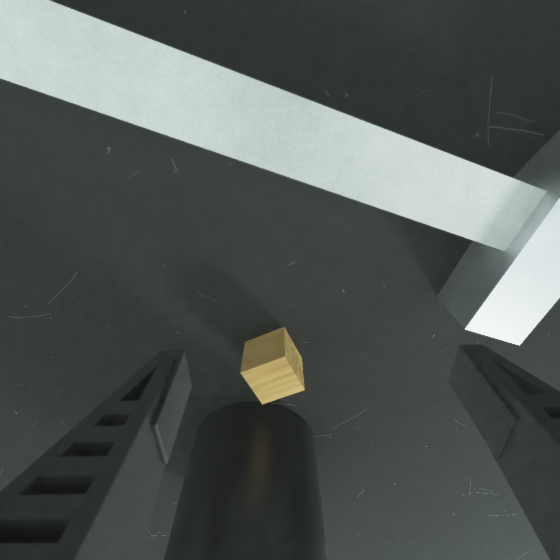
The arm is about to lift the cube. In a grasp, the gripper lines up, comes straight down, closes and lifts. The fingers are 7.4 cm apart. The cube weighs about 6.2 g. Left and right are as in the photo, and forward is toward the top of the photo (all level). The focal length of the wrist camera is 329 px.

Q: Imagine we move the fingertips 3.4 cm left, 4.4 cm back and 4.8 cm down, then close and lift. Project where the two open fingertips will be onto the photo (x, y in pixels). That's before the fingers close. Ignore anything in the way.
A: [152, 369] and [309, 366]

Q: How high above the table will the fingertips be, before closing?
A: 1.4 cm

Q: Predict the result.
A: It's held firmly, and lifts cleanly.

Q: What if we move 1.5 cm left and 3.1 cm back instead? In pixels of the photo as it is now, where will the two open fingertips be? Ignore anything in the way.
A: [154, 441] and [383, 437]

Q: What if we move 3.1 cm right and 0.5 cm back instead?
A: [299, 382] and [557, 377]

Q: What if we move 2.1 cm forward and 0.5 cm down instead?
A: [182, 295] and [464, 289]

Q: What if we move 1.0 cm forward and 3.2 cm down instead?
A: [206, 282] and [417, 278]
